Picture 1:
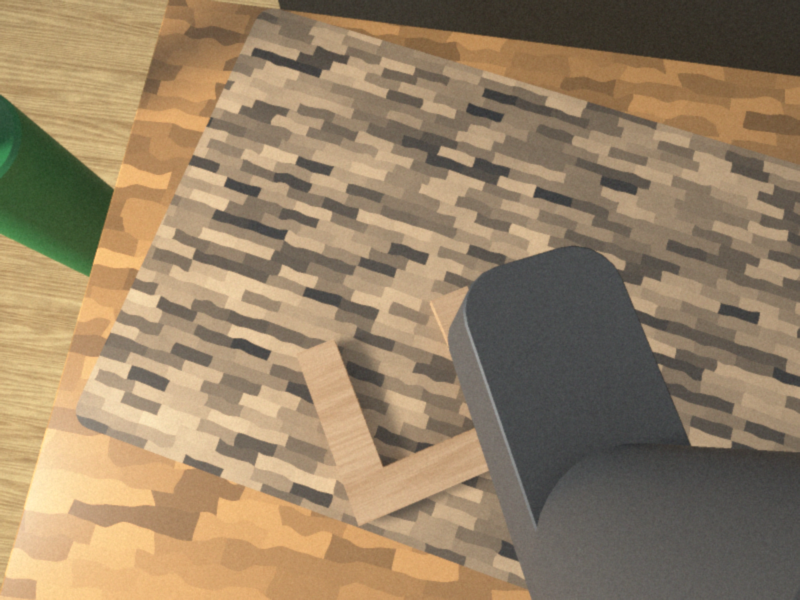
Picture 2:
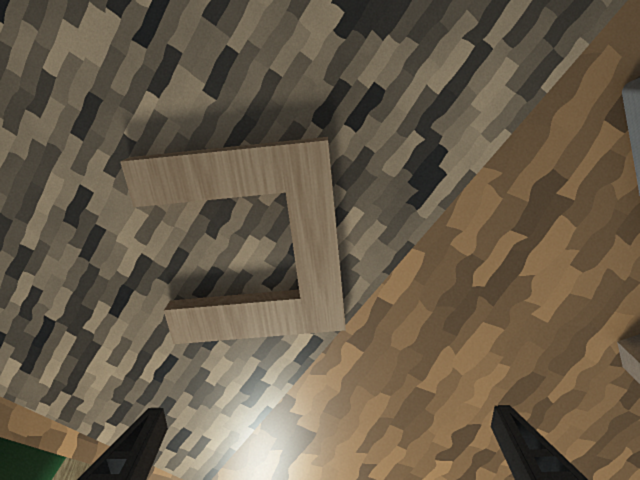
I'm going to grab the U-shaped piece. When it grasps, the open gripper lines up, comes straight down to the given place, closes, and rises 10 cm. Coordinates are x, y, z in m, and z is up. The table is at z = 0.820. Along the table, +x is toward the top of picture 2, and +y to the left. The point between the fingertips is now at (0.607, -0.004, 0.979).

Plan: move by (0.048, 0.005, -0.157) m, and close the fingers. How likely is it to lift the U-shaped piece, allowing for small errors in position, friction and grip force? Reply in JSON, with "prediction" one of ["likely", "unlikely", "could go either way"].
{"prediction": "unlikely"}

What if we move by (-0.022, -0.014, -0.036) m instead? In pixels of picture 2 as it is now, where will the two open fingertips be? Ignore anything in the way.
(249, 385) and (484, 383)

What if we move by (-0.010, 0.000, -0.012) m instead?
(186, 409) and (472, 407)

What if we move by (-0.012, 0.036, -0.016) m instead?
(71, 405) and (346, 403)

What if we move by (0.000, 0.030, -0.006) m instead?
(63, 399) and (371, 397)
